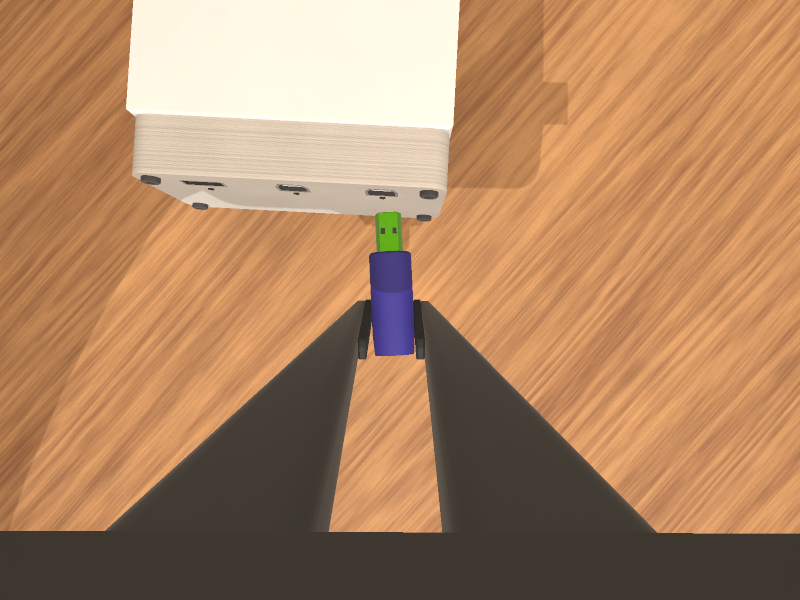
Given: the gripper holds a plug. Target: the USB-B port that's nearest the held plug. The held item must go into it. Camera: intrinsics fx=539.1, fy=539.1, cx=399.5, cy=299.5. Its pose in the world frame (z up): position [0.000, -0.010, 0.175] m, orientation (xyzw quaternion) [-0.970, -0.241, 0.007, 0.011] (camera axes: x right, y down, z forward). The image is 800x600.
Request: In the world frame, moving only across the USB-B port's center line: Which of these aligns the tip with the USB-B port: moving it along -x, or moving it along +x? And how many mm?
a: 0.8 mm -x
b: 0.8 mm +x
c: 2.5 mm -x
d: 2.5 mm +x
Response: c
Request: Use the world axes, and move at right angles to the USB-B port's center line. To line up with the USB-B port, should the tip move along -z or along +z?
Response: -z
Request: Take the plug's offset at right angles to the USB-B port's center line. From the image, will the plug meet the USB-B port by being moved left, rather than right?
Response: Yes
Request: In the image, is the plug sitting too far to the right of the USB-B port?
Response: Yes
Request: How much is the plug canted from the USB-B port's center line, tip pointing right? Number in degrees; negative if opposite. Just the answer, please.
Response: -6
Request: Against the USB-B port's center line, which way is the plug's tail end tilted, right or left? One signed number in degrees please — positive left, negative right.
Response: -6
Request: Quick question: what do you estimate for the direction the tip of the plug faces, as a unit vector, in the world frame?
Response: [-0.51, 0.86, 0.00]
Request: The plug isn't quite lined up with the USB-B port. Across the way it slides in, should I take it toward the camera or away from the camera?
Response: away
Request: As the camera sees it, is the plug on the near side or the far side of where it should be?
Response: the near side
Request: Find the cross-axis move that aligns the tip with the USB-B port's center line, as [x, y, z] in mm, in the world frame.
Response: [-2.5, -1.2, -7.1]
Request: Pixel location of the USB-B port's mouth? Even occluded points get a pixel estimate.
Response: (381, 192)
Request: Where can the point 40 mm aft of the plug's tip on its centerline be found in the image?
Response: (394, 344)
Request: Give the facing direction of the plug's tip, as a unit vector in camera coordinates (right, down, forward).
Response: [-0.05, -1.00, 0.03]
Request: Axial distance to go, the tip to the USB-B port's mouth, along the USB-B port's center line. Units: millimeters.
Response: 8.0 mm
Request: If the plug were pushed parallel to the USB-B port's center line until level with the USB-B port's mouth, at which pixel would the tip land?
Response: (389, 188)
